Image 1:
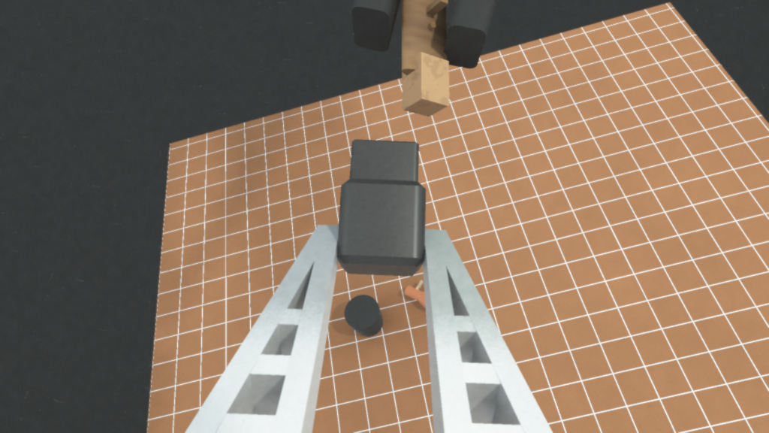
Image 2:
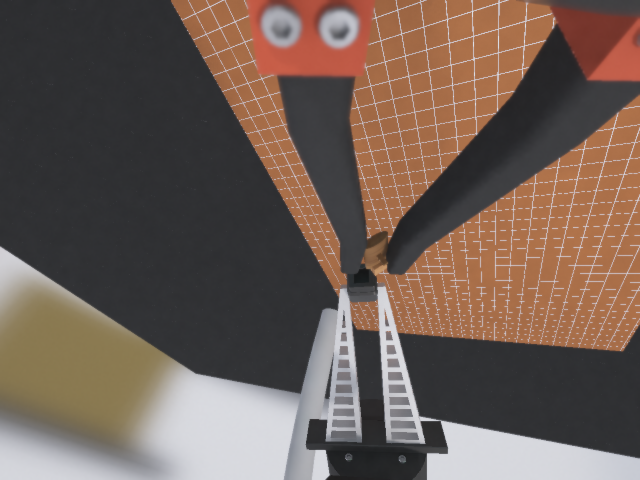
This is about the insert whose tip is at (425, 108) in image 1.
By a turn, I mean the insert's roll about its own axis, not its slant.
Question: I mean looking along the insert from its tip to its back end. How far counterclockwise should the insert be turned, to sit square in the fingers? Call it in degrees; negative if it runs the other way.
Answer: 32
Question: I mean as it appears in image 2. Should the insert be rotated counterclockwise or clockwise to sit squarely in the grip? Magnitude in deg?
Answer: 32° clockwise
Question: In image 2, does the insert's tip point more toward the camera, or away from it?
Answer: Away
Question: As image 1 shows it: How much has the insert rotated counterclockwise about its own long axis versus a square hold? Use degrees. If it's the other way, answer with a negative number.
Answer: -32
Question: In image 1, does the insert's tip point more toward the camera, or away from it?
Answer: Toward
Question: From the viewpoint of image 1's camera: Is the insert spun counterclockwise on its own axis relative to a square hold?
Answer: No
